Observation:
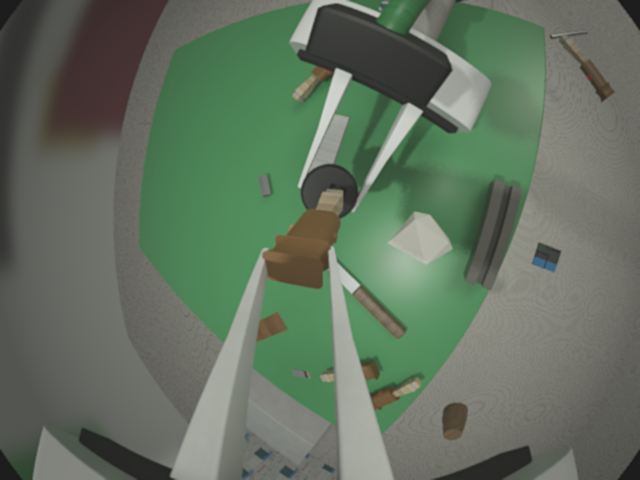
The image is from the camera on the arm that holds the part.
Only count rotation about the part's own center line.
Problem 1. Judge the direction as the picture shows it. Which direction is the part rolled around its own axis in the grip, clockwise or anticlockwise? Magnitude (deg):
Clockwise, 0.8°
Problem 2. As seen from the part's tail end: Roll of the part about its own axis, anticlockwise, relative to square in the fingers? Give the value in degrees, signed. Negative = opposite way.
-0.8
